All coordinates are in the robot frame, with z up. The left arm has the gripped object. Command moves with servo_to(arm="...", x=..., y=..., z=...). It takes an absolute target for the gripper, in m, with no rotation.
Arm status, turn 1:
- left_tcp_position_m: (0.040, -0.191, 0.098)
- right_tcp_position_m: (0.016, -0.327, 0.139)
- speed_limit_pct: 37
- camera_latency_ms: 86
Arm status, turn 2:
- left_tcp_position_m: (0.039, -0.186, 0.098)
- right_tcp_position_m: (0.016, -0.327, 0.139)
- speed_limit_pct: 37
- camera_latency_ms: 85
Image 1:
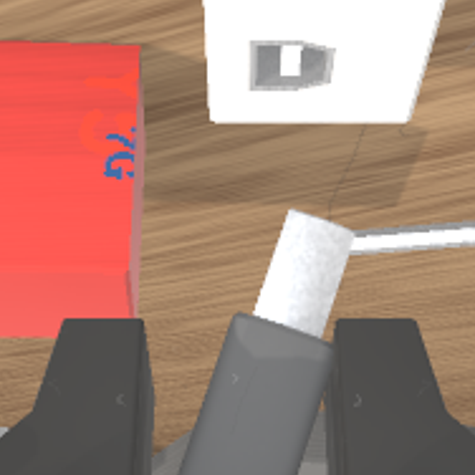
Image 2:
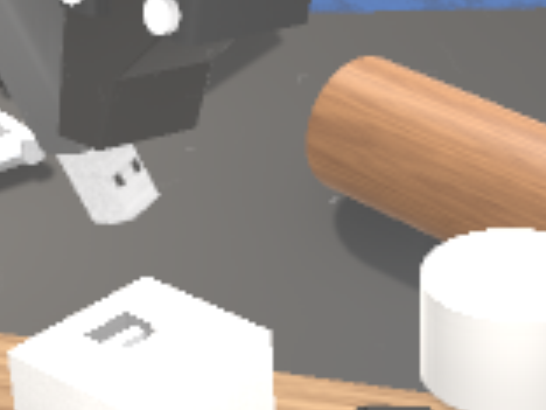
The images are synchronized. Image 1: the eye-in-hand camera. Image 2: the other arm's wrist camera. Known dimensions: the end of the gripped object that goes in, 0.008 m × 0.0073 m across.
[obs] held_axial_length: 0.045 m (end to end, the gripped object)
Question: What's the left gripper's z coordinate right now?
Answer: 0.098
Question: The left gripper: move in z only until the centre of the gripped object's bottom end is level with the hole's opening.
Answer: servo_to(arm="left", x=0.039, y=-0.186, z=0.077)
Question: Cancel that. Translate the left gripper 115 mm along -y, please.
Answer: servo_to(arm="left", x=0.039, y=-0.301, z=0.098)
